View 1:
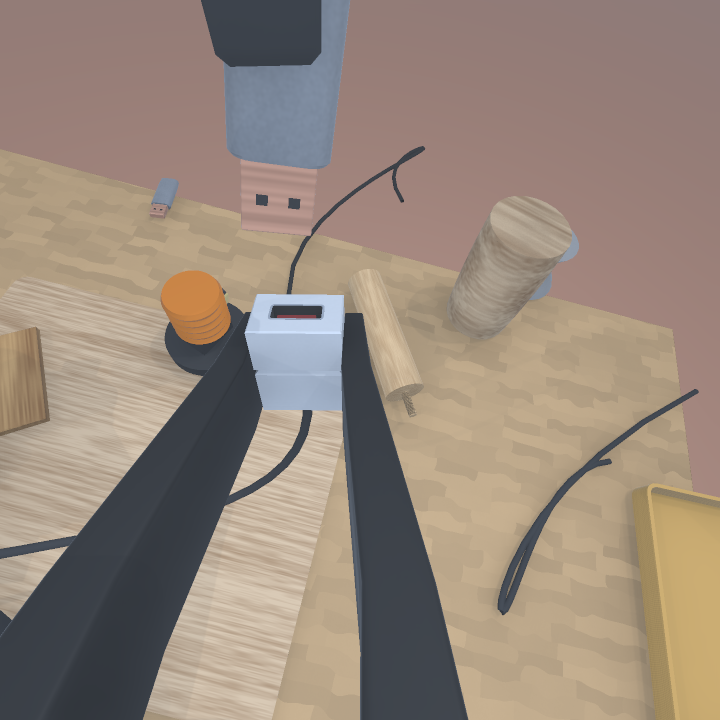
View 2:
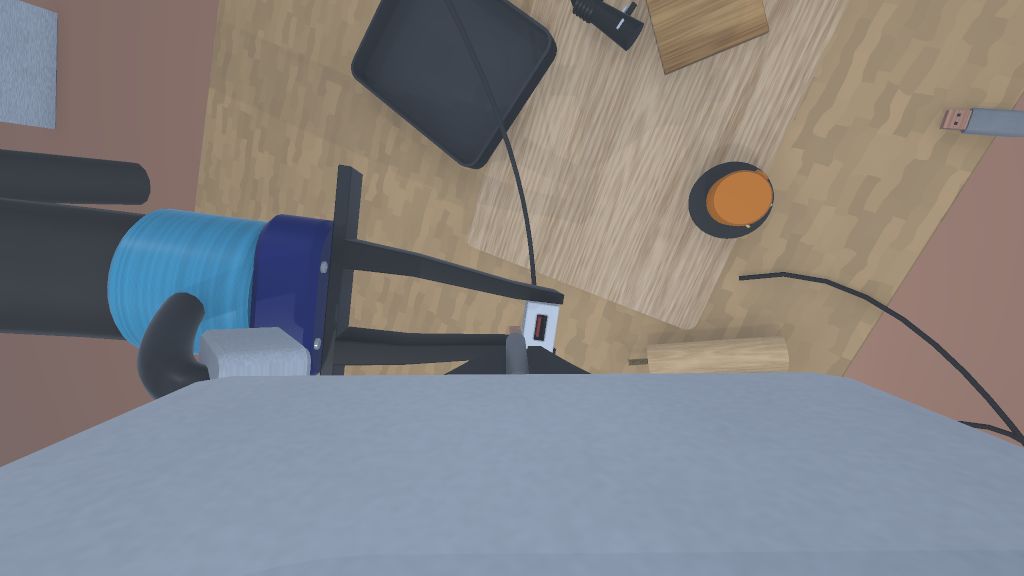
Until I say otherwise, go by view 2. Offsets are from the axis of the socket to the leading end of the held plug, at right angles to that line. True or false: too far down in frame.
False

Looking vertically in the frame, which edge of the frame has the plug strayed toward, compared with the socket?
The top edge

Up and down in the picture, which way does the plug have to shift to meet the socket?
Down

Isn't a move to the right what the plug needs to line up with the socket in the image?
Yes

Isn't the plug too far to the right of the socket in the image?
No

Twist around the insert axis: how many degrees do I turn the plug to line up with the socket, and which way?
9°, clockwise

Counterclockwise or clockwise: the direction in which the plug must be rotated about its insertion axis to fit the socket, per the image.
clockwise

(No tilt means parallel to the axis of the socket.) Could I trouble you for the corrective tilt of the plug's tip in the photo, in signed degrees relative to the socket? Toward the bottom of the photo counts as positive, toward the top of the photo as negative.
+10°
